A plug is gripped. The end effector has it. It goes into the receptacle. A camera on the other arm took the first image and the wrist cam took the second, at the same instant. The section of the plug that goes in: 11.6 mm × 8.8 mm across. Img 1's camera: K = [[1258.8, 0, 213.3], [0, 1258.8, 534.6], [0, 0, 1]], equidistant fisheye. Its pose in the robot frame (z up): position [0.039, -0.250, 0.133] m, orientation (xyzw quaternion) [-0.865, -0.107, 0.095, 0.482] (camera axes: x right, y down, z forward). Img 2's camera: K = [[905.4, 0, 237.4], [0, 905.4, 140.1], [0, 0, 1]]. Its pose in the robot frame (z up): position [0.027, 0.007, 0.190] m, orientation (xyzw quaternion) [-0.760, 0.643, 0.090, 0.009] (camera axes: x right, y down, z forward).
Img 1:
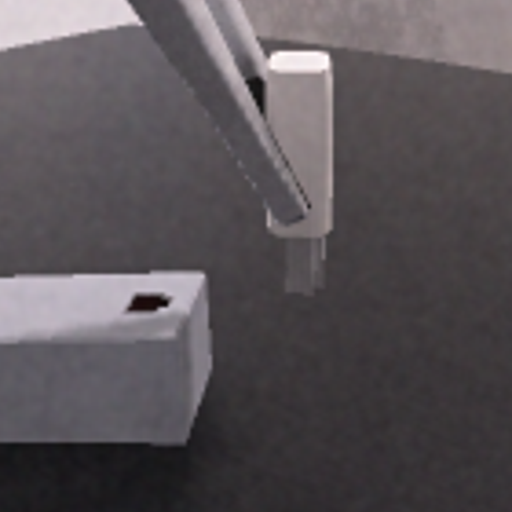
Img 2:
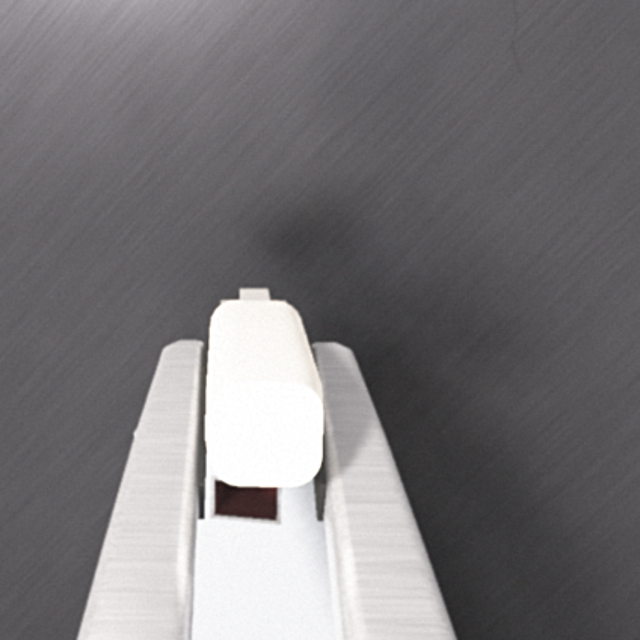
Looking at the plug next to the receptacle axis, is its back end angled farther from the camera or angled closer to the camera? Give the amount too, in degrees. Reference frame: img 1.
9 deg closer

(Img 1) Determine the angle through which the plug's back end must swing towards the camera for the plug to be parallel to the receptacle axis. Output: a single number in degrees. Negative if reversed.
-9

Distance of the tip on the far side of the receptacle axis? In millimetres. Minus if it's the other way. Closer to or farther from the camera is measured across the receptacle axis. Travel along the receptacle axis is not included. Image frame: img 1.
-7.2

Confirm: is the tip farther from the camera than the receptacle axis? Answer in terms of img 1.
no

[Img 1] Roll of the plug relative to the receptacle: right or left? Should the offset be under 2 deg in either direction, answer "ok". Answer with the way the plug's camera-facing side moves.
ok

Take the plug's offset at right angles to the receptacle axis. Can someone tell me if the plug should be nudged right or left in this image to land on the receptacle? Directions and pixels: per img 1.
It should be nudged left.

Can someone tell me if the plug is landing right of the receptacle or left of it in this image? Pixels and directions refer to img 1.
It's landing right of it.

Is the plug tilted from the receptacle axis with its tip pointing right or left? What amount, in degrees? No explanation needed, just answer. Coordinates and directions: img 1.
1 deg left
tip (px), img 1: (300, 281)
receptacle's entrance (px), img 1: (145, 302)
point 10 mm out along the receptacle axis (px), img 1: (142, 263)
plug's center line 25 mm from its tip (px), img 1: (299, 184)
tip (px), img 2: (253, 318)
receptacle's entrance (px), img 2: (245, 500)
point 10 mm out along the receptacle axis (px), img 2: (238, 527)
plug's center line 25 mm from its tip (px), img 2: (257, 360)
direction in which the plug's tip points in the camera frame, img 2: [-0.01, -0.06, 1.00]
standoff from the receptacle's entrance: 5.6 mm
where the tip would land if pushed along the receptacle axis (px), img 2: (257, 309)
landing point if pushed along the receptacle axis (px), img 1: (300, 303)
